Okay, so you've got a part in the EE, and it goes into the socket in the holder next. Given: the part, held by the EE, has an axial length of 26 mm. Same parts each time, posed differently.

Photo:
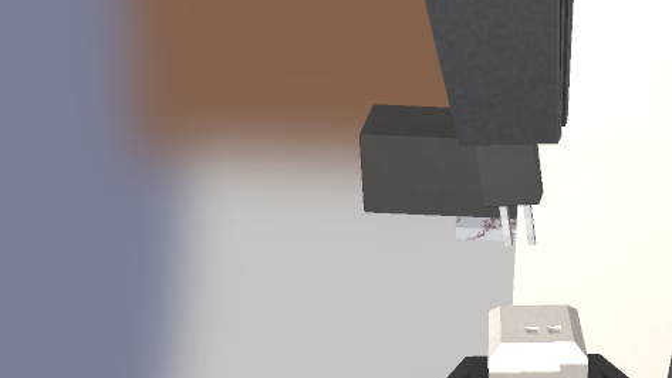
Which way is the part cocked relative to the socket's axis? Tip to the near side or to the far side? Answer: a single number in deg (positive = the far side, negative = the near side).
1
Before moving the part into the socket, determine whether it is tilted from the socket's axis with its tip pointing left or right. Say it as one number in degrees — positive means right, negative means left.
7
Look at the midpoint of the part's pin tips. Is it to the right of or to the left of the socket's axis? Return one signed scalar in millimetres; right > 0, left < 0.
-3.5
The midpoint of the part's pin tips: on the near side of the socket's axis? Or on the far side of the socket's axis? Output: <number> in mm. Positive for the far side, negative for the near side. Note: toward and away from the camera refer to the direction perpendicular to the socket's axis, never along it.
-3.1
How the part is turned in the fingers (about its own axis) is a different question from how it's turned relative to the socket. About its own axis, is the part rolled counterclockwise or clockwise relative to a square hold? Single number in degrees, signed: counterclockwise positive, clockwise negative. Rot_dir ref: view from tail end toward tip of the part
0
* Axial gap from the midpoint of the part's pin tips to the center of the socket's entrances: 16.1 mm

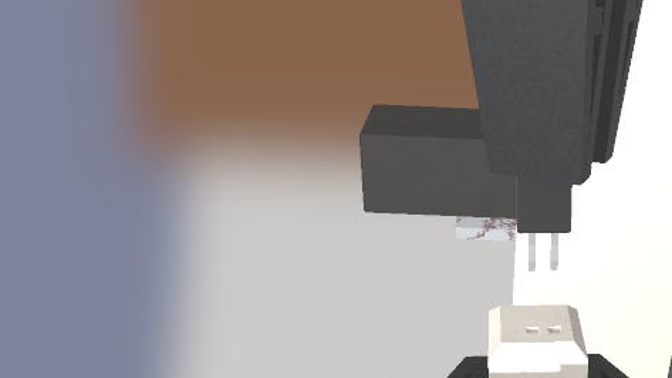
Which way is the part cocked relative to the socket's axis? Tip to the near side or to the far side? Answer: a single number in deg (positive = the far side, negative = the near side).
0
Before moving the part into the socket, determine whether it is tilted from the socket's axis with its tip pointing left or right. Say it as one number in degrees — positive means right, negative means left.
0
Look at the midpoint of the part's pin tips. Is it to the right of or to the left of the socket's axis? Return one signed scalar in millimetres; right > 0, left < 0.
-0.2
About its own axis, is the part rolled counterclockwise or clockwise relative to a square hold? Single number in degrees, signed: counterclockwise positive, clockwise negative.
24
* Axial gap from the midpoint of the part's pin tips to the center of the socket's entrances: 10.6 mm

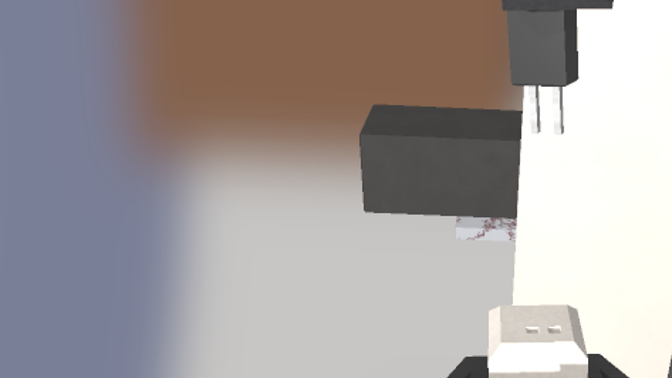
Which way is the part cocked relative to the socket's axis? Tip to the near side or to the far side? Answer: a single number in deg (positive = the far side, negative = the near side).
0
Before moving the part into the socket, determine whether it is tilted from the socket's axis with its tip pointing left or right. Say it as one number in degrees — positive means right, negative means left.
3
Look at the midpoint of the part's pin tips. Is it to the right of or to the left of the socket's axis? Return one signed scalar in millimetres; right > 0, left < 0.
0.4
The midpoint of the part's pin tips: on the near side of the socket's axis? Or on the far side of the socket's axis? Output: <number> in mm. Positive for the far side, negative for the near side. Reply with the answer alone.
-4.1
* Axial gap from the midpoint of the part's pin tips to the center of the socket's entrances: 33.3 mm

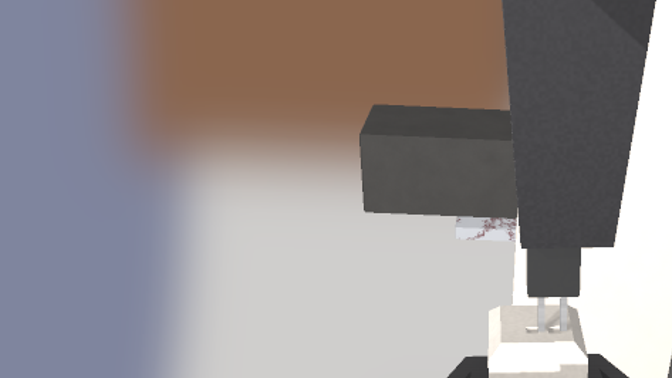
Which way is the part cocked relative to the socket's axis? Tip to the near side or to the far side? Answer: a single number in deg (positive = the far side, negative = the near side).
1
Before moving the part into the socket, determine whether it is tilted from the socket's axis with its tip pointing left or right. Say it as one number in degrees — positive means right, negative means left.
0
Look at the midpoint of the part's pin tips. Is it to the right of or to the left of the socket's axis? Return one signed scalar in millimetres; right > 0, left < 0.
1.4
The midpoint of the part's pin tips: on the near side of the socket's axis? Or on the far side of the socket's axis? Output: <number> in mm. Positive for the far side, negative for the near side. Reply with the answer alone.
-0.2
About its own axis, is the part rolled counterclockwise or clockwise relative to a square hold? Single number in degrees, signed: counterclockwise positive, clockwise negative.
0
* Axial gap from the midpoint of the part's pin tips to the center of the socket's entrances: 0.2 mm

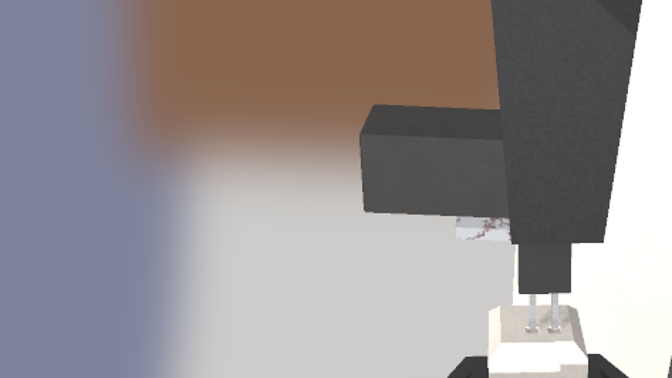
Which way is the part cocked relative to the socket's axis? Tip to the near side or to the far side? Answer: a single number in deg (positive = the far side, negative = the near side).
0
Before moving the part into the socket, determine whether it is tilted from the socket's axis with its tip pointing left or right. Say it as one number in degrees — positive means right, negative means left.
0
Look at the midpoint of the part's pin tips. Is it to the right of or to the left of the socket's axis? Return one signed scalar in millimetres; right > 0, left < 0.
0.0
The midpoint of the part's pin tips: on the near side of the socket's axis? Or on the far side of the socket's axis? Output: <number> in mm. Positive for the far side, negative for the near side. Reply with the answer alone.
0.0
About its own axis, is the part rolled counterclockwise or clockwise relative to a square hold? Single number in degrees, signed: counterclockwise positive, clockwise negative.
0
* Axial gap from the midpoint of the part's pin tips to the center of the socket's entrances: 0.5 mm
